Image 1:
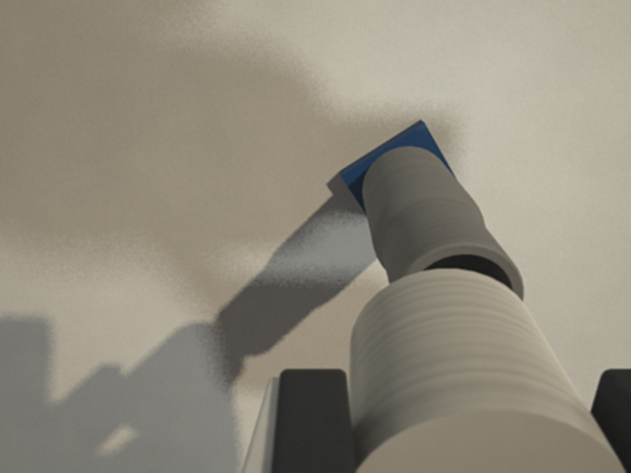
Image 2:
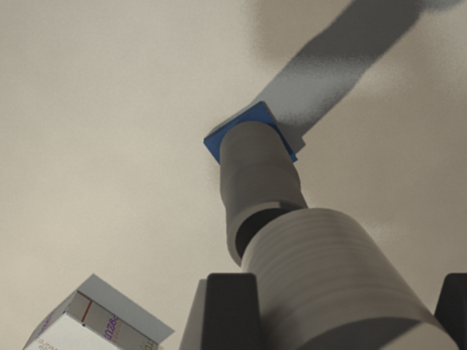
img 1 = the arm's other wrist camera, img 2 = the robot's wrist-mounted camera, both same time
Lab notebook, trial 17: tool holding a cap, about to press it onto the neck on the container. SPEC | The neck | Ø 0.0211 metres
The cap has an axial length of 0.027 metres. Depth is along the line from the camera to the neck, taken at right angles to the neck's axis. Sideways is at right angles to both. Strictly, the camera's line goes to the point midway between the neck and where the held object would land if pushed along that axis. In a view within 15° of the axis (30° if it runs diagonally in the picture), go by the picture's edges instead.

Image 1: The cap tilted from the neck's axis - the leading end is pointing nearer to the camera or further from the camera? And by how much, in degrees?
1° further
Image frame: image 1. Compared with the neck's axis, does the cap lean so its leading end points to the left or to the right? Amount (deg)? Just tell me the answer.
3° right
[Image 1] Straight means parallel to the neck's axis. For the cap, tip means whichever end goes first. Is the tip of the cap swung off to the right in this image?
Yes.
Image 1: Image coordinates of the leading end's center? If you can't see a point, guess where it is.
x=440, y=349
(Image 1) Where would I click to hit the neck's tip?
x=459, y=301
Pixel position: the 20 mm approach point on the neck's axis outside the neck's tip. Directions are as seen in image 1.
x=498, y=382
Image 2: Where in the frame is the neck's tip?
x=272, y=241
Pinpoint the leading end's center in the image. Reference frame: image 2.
x=306, y=265
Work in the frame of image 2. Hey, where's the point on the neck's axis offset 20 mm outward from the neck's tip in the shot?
x=288, y=304
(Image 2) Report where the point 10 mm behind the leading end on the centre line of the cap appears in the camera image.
x=322, y=301
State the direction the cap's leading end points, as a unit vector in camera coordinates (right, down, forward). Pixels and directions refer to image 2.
[-0.09, -0.40, 0.91]
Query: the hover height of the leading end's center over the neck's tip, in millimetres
11.0
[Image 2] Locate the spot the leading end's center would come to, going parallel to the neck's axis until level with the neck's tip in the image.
x=296, y=235
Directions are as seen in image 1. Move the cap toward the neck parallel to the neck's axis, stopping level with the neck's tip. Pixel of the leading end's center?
x=426, y=308
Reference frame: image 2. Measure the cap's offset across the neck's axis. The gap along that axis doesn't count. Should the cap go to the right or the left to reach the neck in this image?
The left
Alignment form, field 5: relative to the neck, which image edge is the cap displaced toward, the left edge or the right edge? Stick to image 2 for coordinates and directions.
Right edge
